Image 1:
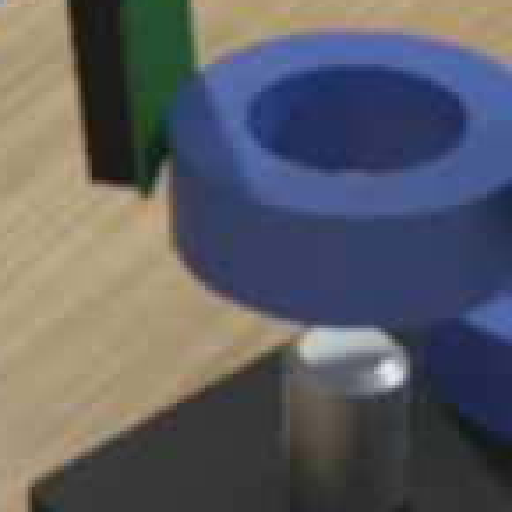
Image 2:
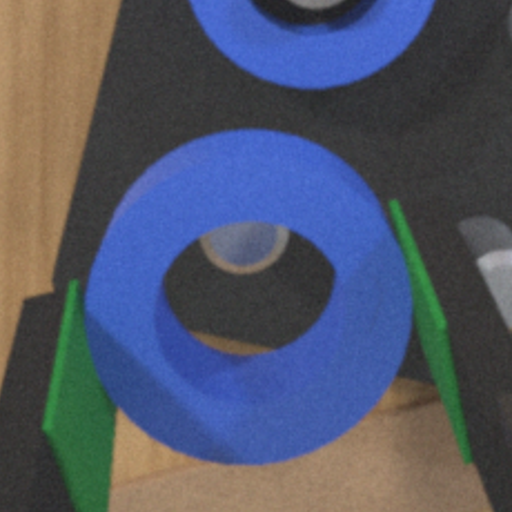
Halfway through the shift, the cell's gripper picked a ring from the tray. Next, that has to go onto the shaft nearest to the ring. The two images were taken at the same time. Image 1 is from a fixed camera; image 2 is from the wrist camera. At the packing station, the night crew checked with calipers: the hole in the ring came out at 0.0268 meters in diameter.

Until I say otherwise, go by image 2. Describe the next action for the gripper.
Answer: It's lined up and straight, so guide it straight on.
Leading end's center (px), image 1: (354, 228)
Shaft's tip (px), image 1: (345, 348)
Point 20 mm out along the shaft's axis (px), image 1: (349, 213)
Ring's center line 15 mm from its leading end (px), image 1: (356, 123)
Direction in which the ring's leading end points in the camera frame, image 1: [0.07, 0.87, 0.49]
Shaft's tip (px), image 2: (243, 233)
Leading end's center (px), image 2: (249, 273)
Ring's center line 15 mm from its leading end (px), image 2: (250, 311)
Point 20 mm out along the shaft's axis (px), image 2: (243, 274)
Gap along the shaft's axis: 1.8 cm
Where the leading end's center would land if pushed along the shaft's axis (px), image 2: (249, 236)
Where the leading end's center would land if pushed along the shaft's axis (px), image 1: (351, 352)
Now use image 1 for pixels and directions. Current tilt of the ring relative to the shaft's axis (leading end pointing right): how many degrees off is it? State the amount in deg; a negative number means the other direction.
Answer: 0
